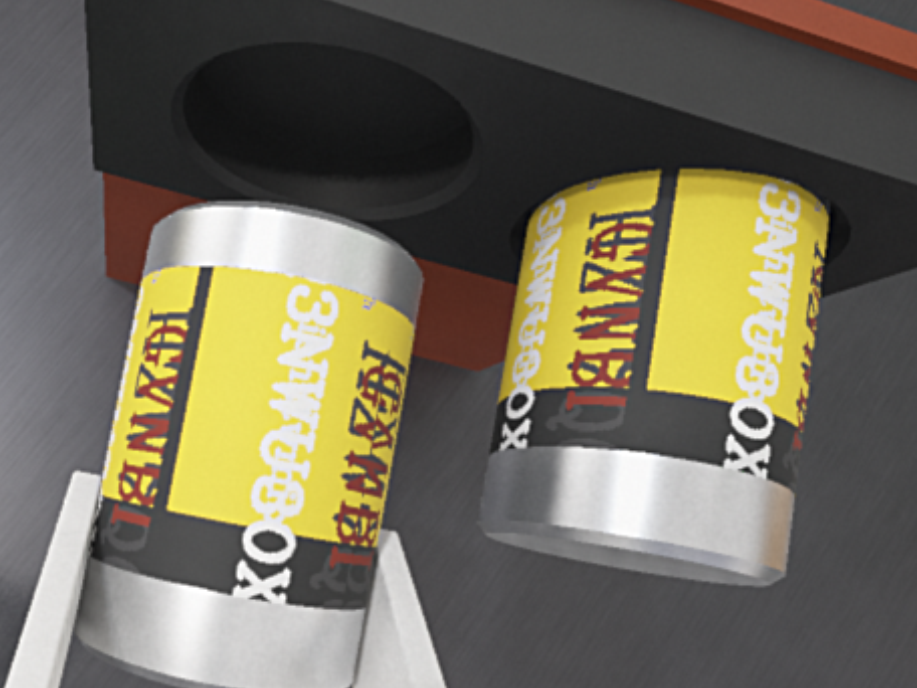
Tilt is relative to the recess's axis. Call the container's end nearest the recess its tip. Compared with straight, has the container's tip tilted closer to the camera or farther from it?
Closer to the camera.
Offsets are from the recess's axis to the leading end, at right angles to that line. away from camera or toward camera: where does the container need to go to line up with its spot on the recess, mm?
toward camera, 4.2 mm
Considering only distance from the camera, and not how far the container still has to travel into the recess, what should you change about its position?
Move it closer to the camera
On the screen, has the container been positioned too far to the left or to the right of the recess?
It has been positioned too far to the left.
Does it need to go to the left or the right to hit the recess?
right
